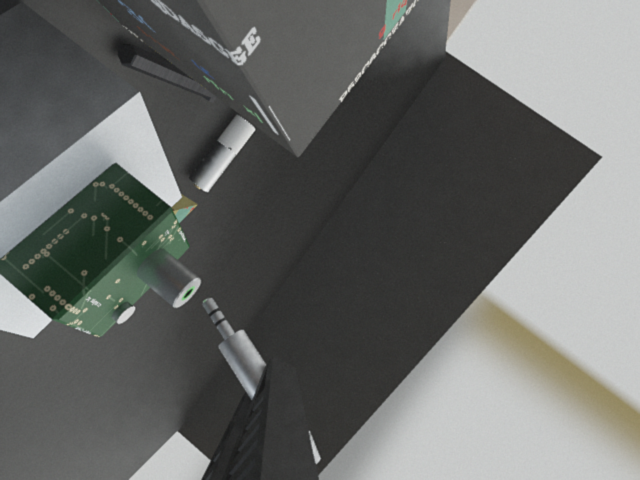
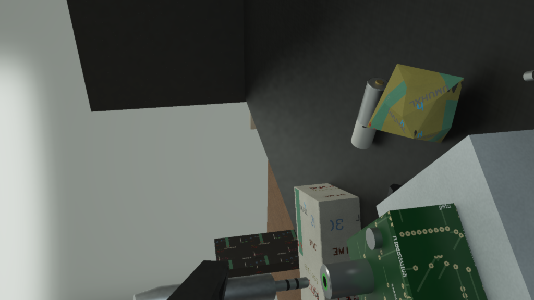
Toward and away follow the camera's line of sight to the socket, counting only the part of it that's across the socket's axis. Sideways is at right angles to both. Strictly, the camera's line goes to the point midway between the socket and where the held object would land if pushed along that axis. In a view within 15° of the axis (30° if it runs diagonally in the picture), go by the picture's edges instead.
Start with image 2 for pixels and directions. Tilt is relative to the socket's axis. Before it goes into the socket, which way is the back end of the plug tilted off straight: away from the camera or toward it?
The back end is tilted 17° toward the camera.
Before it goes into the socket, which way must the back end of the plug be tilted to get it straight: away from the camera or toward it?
The back end must be tilted 17° away from the camera.
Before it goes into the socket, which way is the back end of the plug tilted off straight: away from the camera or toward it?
The back end is tilted 17° toward the camera.
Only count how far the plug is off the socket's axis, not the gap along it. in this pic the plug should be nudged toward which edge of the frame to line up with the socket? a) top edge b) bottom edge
b
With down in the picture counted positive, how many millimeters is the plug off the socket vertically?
-1 mm
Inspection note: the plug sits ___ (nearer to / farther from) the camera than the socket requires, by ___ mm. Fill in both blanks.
Farther from, 2 mm
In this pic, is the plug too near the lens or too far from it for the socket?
Too far
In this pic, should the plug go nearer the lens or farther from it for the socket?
Nearer
